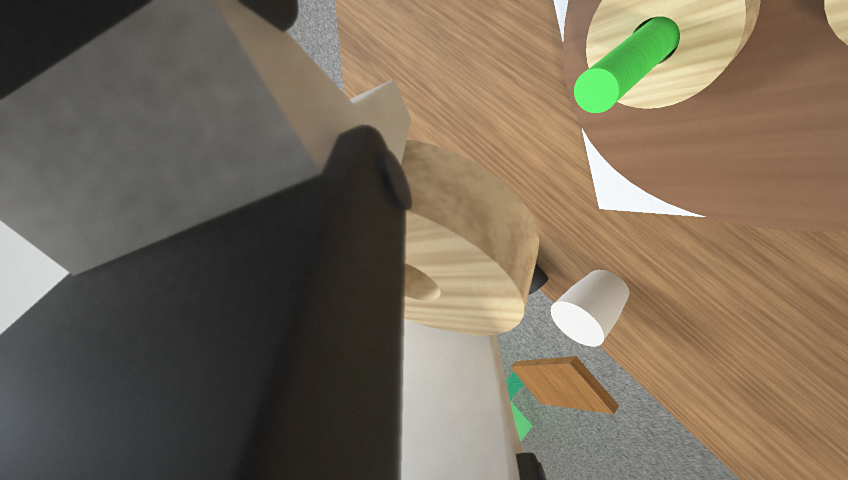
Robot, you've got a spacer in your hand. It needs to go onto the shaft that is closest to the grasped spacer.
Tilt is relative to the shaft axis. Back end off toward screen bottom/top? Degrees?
Toward screen bottom, 21°
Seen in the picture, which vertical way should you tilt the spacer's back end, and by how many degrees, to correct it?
Up, 21°
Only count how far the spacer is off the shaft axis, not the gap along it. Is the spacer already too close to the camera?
No
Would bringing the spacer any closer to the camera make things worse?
No
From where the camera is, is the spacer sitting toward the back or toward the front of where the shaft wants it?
back
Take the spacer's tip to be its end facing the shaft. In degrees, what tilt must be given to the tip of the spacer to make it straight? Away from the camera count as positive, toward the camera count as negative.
-11°
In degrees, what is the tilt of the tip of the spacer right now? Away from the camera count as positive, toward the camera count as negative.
+11°
